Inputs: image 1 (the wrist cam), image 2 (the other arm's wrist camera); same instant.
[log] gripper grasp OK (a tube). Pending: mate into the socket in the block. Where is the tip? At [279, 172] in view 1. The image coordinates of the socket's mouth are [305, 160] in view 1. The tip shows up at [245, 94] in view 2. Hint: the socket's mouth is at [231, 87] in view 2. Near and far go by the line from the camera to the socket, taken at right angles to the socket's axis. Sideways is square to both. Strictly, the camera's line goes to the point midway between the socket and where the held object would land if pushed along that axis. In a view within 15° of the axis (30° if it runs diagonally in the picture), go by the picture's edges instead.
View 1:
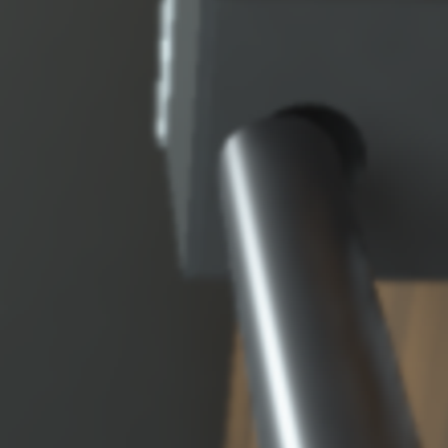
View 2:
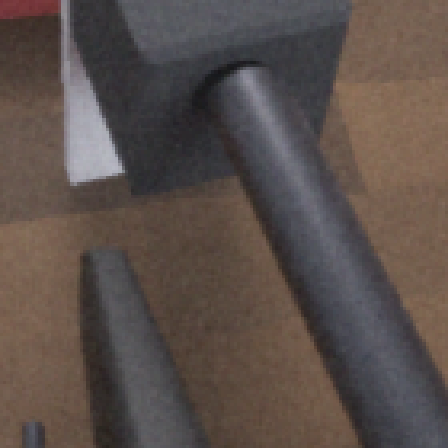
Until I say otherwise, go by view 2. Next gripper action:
Move the tube 1.5 mm left and 3.0 mm away from the camera. Then guide it straight in.
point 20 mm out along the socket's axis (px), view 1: [327, 237]
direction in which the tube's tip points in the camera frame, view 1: [0.05, -0.48, 0.87]
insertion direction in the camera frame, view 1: [0.04, -0.48, 0.87]
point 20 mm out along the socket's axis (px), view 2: [279, 186]
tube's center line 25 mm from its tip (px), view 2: [309, 224]
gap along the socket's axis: 4.3 mm
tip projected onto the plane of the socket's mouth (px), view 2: [235, 74]
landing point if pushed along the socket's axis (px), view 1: [275, 156]
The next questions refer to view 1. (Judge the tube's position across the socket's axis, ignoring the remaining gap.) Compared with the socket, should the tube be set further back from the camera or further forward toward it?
Further back
